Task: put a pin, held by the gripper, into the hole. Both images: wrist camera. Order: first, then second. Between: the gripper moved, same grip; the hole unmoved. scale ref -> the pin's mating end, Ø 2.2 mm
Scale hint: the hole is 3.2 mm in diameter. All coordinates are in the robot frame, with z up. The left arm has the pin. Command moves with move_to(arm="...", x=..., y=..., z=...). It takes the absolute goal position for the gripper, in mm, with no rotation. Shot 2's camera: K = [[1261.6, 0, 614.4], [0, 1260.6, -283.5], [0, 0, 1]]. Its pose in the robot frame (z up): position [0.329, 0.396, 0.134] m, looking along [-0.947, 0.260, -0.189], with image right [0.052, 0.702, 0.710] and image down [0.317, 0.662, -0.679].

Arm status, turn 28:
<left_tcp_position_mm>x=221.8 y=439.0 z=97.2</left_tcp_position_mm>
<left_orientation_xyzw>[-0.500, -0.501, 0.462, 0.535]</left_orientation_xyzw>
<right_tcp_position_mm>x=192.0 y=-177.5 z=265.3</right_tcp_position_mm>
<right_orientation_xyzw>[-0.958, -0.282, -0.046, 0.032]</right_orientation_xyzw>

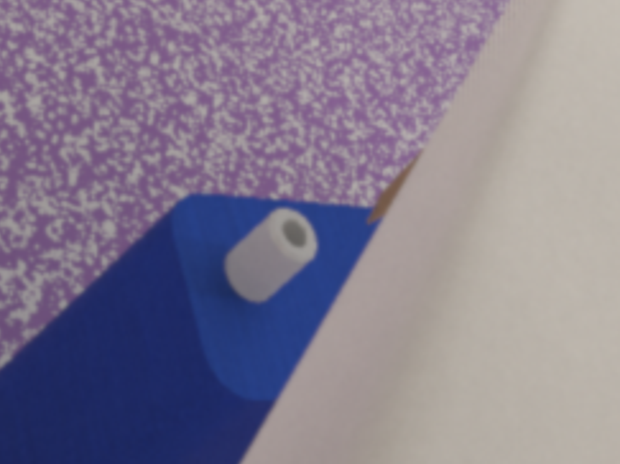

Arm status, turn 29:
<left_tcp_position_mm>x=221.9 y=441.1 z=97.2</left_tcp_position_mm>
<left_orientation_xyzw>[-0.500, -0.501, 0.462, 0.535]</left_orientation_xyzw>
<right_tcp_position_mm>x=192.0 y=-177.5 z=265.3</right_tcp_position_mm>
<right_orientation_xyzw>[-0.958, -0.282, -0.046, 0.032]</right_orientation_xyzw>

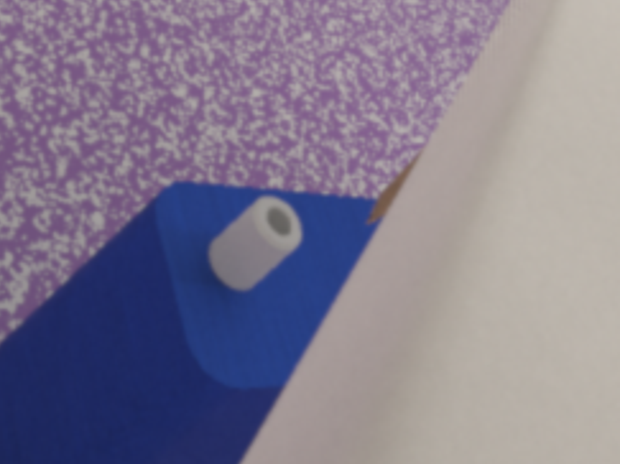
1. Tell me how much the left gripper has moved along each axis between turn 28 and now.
x=0.1 y=2.1 z=0.0
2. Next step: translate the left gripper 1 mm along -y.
move_to(arm="left", x=221.9, y=440.1, z=97.2)
